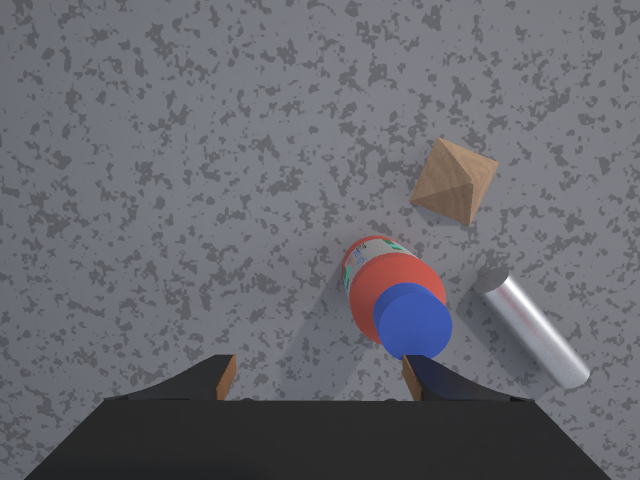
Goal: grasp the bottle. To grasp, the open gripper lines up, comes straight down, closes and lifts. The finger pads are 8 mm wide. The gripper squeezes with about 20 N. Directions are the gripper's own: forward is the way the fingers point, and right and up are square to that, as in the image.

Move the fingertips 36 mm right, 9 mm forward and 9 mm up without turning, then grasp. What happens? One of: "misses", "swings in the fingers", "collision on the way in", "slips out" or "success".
success
